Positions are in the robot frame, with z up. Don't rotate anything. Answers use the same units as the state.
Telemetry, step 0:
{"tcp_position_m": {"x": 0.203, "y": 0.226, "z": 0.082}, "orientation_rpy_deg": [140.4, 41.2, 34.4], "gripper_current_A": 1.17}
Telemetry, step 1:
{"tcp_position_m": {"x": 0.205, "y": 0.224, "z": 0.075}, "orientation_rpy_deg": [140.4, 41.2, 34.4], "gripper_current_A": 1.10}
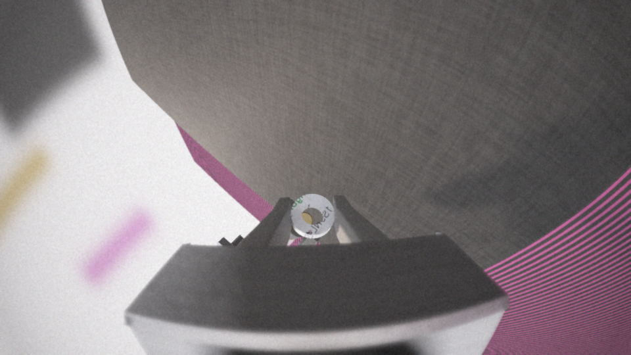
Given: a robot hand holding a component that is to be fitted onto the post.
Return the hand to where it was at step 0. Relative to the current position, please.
{"x": -0.002, "y": 0.002, "z": 0.007}
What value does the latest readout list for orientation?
[140.4, 41.2, 34.4]
